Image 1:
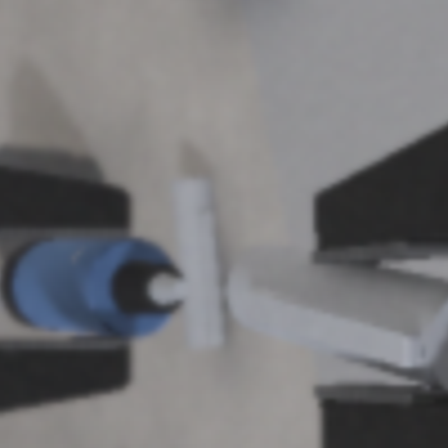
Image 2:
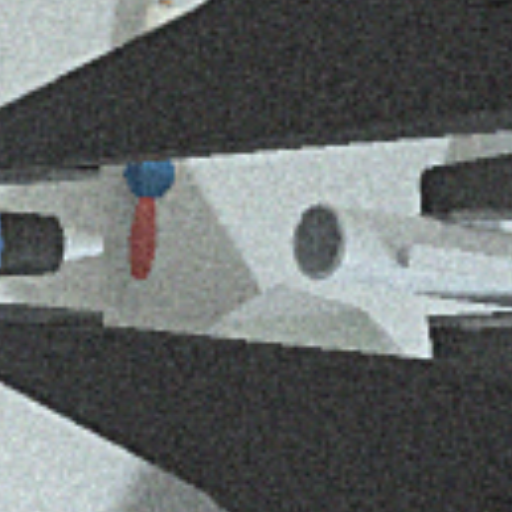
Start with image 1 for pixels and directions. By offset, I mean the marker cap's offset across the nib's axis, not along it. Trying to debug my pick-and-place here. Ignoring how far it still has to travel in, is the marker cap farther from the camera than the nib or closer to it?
Closer

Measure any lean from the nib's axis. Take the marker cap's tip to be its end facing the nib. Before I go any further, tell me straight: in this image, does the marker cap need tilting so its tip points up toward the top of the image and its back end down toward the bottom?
No
